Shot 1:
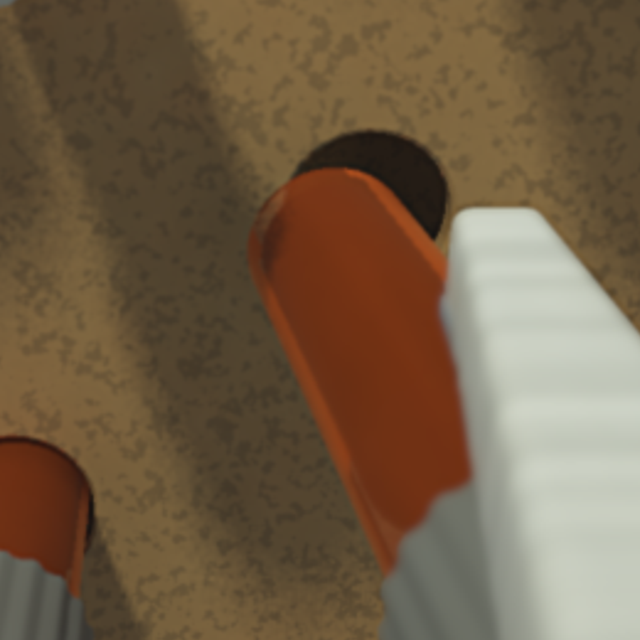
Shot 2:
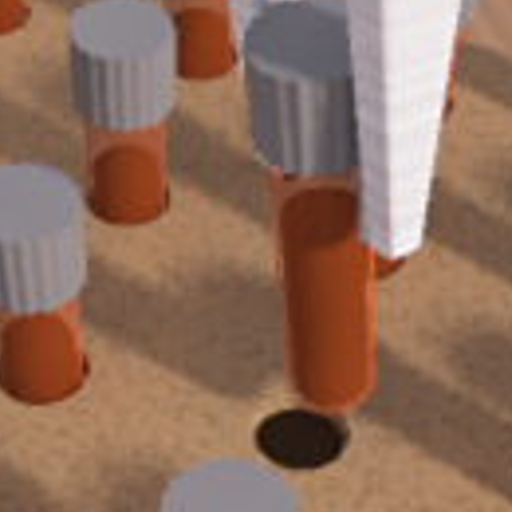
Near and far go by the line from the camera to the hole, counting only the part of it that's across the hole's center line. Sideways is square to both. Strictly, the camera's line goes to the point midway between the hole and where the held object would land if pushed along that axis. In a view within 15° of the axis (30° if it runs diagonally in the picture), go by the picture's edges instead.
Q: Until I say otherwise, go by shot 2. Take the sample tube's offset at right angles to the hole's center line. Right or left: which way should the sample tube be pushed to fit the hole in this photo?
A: It should be pushed to the left.
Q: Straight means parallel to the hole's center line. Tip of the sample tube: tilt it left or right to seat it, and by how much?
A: Left by 6.8°
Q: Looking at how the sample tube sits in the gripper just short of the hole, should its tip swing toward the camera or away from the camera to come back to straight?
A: Its tip should swing 1.6° toward the camera.
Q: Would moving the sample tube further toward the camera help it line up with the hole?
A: Yes
